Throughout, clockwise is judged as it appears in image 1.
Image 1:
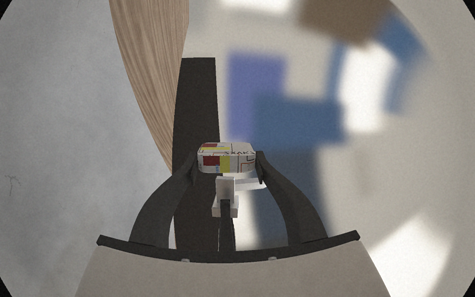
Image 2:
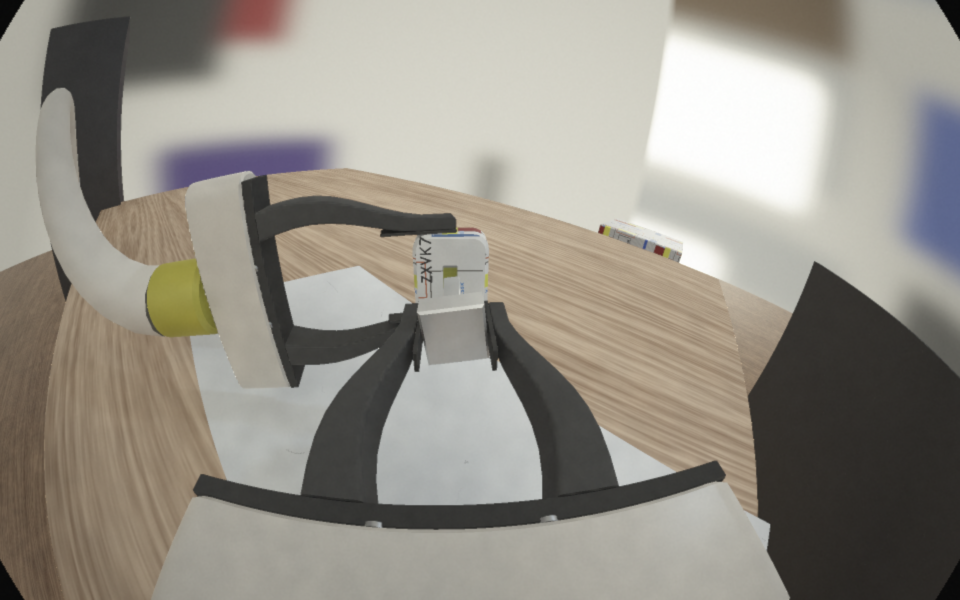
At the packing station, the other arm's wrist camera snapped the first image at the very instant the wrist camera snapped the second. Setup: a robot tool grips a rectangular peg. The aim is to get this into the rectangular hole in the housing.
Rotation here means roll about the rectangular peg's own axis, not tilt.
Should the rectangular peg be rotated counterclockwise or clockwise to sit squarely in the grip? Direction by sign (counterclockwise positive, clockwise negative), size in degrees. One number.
7

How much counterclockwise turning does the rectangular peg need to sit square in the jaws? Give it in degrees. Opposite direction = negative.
7
